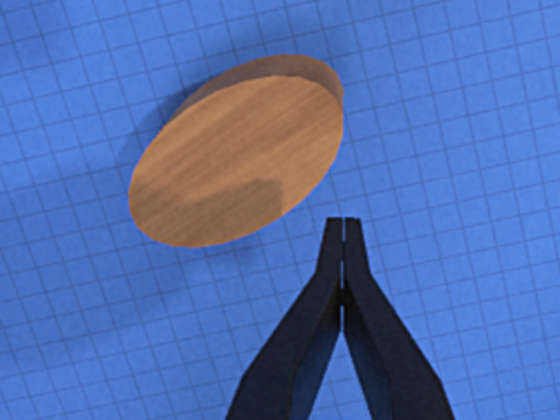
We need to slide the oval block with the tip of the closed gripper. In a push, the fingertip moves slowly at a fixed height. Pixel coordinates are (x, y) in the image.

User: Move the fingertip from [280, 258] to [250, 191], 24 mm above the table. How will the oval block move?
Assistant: It slides along with almost no turn.
